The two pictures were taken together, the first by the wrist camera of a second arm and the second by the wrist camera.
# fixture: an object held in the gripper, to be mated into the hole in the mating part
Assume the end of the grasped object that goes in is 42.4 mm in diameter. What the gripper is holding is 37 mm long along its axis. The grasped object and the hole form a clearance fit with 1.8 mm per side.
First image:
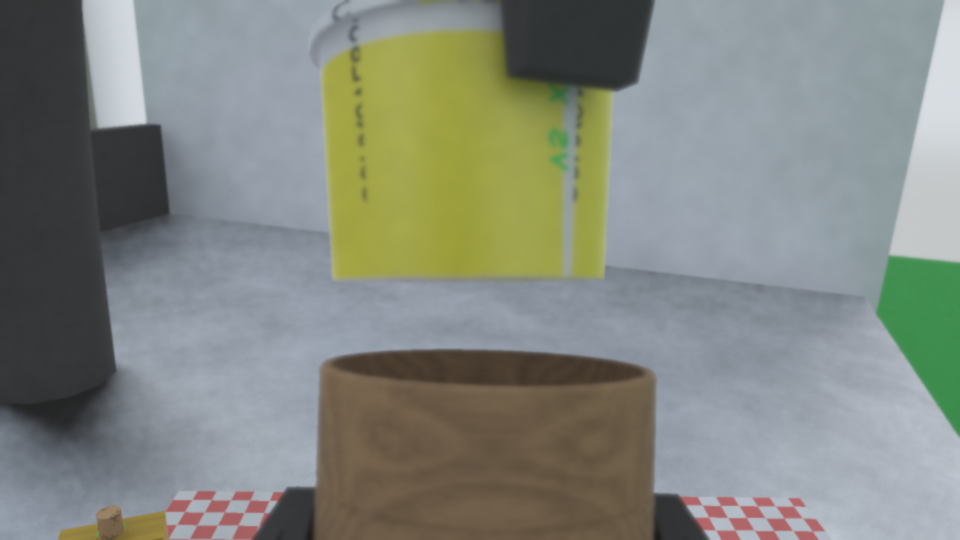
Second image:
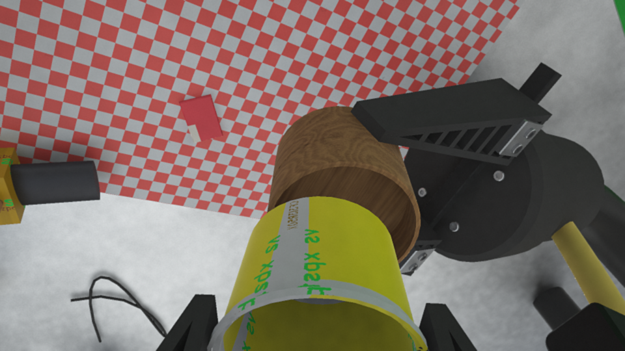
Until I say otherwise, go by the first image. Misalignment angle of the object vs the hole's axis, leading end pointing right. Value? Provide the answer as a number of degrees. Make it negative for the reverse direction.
2
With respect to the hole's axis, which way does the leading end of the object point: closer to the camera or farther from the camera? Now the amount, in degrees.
1° closer
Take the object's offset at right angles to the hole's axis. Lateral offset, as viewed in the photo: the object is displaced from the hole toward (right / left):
Left
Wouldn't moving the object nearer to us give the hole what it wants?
Yes
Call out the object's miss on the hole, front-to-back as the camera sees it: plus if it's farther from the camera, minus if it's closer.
+6.4 mm
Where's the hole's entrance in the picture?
[487, 364]
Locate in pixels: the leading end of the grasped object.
[468, 279]
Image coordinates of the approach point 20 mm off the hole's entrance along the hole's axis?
[491, 230]
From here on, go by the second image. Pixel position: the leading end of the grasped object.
[320, 255]
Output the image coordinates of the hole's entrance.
[342, 228]
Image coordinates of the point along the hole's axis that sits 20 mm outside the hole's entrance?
[346, 274]
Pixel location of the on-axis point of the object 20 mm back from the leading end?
[319, 310]
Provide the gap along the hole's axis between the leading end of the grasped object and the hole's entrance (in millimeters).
12.6
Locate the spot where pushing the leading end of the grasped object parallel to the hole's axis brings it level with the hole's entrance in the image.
[320, 227]
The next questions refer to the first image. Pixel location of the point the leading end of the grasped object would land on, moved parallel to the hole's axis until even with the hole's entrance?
[466, 359]
